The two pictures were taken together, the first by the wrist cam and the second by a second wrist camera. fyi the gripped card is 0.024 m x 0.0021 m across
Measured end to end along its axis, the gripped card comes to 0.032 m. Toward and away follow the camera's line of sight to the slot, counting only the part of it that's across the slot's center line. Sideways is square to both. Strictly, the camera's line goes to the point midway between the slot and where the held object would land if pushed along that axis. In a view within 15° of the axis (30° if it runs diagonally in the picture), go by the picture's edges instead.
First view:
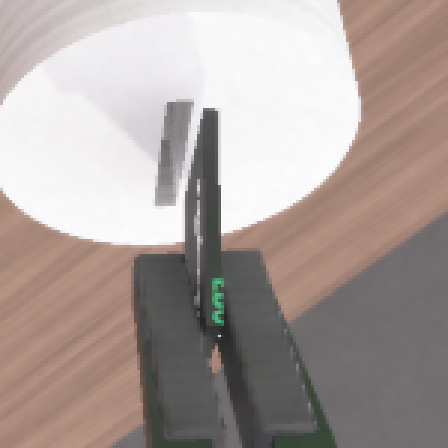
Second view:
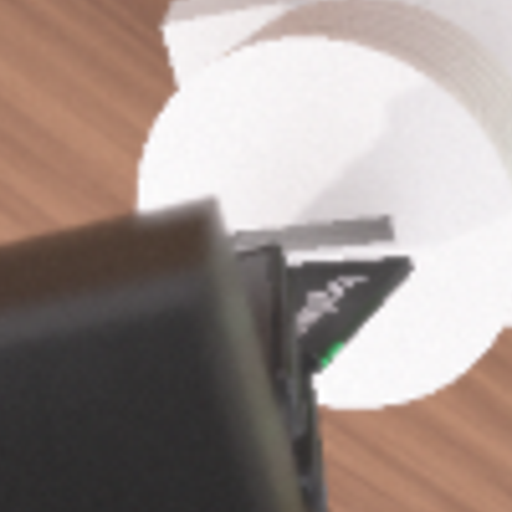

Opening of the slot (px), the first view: (172, 157)
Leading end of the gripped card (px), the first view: (199, 158)
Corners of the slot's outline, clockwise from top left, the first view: (166, 101), (194, 99), (177, 206), (153, 207)
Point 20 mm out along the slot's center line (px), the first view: (187, 274)
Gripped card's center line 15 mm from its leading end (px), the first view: (200, 250)
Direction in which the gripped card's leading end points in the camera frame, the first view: [0.04, -0.92, 0.40]
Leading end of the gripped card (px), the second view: (326, 268)
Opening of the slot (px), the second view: (301, 237)
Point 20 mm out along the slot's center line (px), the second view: (247, 306)
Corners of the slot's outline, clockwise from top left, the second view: (212, 234), (390, 215), (396, 241), (219, 258)
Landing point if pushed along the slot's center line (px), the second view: (334, 257)
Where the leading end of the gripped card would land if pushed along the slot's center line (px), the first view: (197, 140)
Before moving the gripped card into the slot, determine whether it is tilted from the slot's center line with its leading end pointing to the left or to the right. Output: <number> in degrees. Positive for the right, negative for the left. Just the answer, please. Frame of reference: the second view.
6
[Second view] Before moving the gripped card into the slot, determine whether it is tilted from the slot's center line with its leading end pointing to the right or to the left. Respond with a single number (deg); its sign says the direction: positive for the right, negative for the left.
6
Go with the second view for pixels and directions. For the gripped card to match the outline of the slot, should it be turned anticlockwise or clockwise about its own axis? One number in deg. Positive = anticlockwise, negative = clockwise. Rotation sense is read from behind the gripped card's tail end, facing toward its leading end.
1
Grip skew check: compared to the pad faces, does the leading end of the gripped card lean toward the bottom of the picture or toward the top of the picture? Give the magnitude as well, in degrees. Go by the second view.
6° down
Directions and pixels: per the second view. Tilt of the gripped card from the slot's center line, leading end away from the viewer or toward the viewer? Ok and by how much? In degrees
2° away
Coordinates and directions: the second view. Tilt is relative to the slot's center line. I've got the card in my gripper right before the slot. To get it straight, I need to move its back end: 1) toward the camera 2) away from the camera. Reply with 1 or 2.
2
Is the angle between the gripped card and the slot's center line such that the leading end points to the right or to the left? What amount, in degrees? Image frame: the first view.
6° right
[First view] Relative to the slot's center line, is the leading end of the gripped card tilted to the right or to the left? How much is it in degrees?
6° right
